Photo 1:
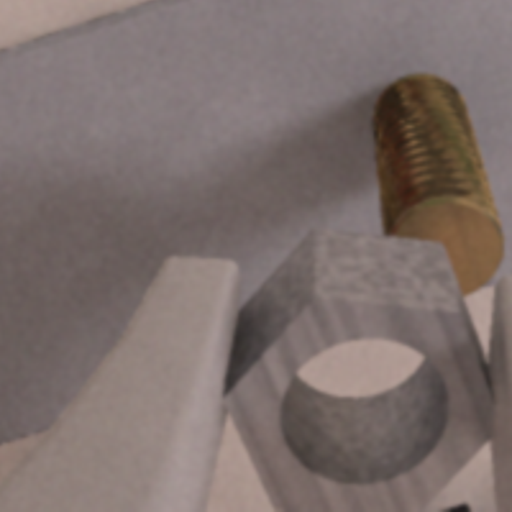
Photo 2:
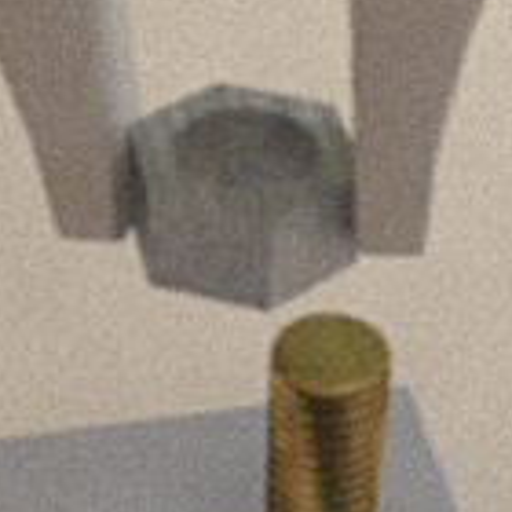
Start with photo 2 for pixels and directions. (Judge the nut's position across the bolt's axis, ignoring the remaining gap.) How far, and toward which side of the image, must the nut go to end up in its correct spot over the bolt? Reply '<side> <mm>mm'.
right 7.5mm
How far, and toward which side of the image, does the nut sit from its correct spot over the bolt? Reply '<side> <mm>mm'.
left 7.5mm
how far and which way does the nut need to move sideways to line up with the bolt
7.5 mm right
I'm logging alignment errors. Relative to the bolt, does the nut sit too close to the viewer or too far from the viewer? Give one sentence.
It sits too far from the viewer.
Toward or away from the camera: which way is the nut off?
Away from the camera
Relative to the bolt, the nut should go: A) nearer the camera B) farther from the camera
A
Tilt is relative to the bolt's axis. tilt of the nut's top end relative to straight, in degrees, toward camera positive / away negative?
-2°
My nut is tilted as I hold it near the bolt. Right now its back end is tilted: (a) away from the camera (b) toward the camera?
a
